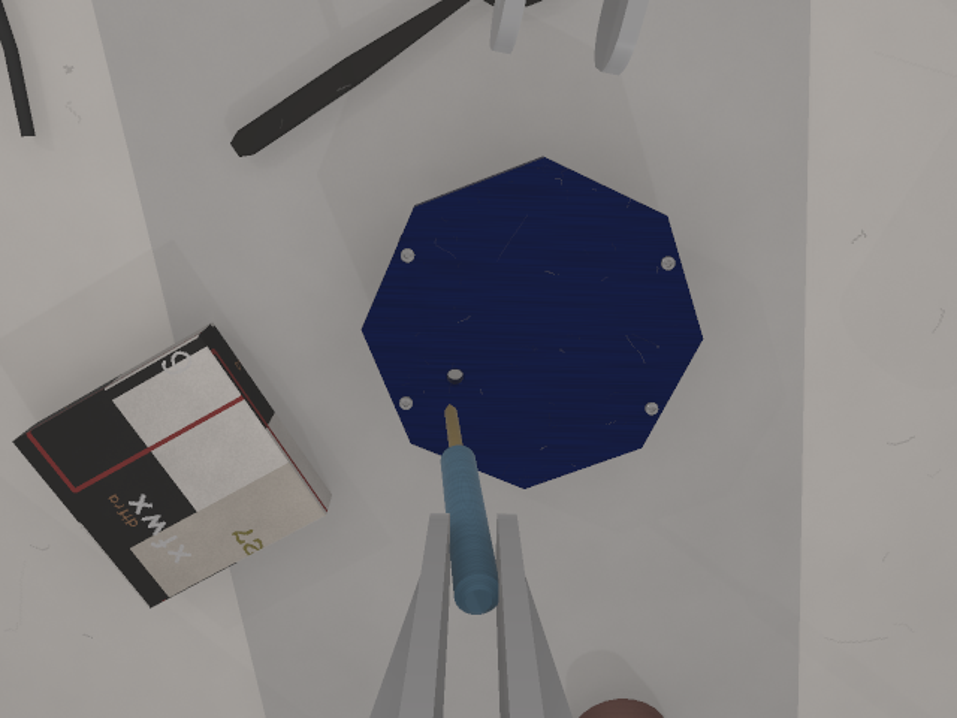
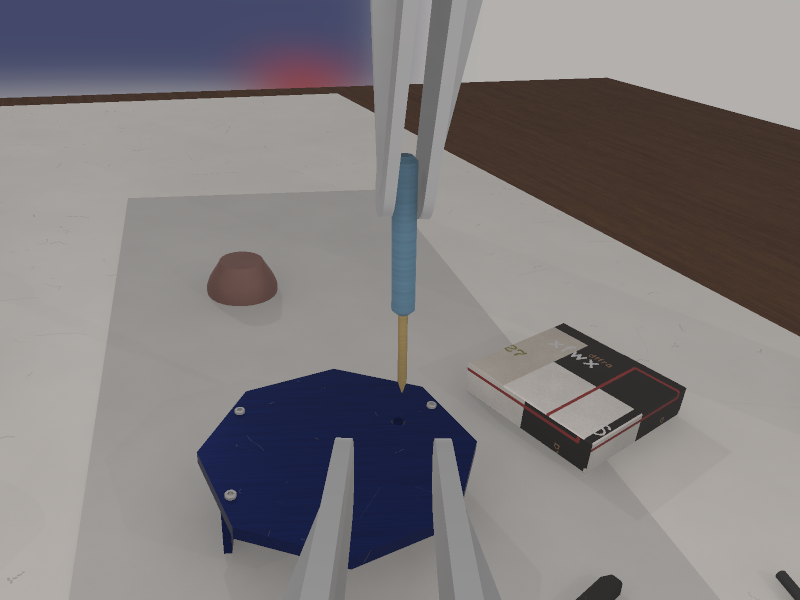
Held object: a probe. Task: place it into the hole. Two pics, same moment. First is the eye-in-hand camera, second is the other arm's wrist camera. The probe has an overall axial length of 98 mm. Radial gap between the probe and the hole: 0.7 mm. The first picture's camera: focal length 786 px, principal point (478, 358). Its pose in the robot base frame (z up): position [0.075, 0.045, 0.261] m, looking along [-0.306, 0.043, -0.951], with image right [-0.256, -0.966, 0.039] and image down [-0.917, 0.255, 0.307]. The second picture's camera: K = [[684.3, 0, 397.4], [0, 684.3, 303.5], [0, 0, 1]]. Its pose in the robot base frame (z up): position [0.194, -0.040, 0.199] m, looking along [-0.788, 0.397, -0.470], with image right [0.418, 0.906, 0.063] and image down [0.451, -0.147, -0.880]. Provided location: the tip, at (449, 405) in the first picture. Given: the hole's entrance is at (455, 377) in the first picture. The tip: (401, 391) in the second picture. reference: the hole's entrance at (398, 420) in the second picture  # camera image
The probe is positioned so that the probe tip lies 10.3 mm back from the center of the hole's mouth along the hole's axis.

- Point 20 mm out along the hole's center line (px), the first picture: (455, 399)
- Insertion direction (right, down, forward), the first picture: [-0.04, -0.31, 0.95]
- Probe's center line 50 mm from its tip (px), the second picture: (403, 281)
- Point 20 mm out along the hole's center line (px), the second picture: (401, 379)
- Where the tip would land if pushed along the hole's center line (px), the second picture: (400, 412)
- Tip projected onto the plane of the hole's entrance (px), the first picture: (449, 393)
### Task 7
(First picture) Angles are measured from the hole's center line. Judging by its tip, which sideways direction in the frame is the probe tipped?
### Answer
Left
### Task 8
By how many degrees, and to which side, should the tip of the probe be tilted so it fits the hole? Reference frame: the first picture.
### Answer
3° to the right
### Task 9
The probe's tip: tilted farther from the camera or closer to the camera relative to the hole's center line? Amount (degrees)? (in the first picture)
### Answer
Closer, 1 degree
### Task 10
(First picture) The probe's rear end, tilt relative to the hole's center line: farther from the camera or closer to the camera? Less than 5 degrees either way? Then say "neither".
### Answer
neither
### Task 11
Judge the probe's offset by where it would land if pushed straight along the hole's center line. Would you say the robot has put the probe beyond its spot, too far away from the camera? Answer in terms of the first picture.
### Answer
Yes
